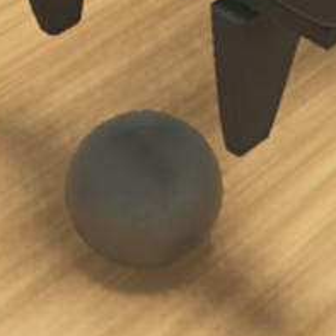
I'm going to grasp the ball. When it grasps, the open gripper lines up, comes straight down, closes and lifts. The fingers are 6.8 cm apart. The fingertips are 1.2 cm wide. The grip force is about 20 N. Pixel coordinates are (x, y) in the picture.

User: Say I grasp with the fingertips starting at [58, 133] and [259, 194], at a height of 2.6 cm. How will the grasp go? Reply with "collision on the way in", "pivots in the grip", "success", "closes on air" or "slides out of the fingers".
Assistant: success
